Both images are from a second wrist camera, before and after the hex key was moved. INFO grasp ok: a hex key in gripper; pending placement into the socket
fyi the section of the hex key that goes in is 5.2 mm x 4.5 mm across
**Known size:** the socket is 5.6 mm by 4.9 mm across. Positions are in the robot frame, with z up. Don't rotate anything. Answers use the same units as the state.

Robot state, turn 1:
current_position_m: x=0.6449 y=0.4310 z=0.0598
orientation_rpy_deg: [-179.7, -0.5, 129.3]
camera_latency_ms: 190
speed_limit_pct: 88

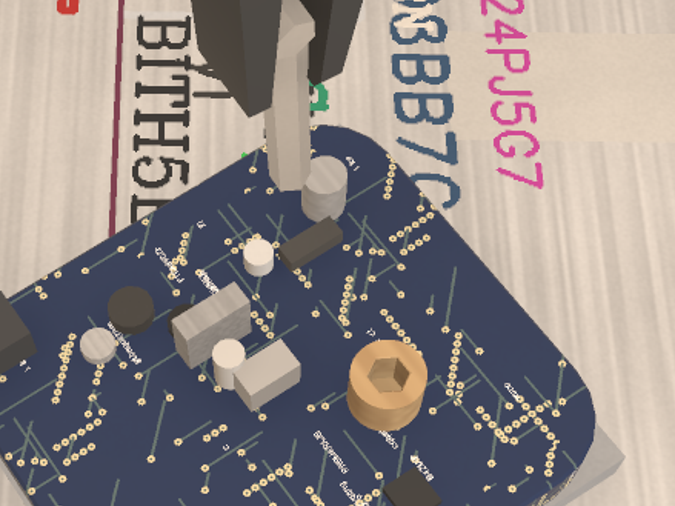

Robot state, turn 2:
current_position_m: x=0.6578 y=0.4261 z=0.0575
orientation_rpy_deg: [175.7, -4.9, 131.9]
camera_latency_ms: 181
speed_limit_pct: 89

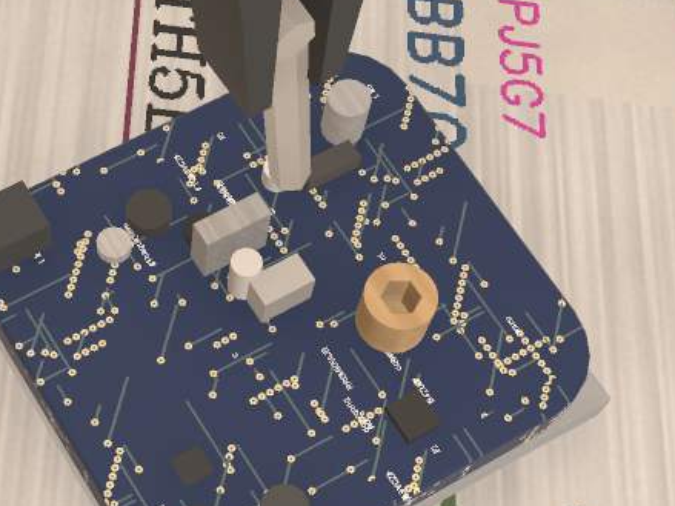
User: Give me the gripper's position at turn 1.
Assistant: x=0.6449 y=0.4310 z=0.0598
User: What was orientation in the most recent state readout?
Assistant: [175.7, -4.9, 131.9]
